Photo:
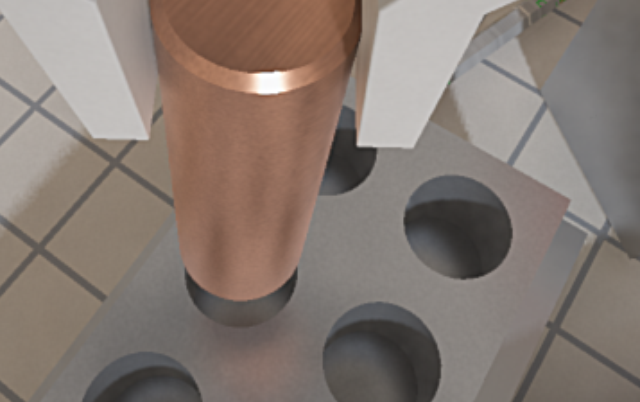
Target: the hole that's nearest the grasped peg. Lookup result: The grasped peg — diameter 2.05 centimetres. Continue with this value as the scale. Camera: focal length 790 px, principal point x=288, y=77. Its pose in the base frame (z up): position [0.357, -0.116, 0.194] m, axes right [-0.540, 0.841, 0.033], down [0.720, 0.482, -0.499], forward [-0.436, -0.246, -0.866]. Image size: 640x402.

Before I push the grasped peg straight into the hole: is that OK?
No. Swing the grasped peg's rear end 3° to the left, pivoting on its leading end. Move the grasped peg 2 mm further from the camera. Then guide it straight in.

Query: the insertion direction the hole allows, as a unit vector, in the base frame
[0.00, 0.00, -1.00]

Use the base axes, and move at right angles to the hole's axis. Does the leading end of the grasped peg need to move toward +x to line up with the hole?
no

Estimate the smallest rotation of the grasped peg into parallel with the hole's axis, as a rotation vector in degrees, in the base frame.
[1, 3, 0]

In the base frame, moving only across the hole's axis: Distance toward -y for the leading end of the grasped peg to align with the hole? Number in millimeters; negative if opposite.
2

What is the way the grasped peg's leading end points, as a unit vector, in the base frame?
[0.04, -0.02, -1.00]

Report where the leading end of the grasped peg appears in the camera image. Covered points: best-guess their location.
x=241, y=241

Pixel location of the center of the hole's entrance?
x=241, y=269

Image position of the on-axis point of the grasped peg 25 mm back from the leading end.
x=245, y=180

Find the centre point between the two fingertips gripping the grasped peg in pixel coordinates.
x=257, y=63

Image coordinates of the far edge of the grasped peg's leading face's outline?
x=237, y=191

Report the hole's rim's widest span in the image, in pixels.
114 px

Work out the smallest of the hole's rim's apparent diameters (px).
111 px

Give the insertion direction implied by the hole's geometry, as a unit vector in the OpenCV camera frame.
[-0.03, 0.50, 0.87]

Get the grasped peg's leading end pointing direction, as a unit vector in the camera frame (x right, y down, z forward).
[-0.08, 0.52, 0.85]

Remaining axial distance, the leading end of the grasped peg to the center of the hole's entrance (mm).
24 mm

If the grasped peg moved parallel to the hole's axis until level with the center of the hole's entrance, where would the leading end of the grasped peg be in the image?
x=243, y=280

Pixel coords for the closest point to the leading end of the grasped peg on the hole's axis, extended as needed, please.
x=238, y=228
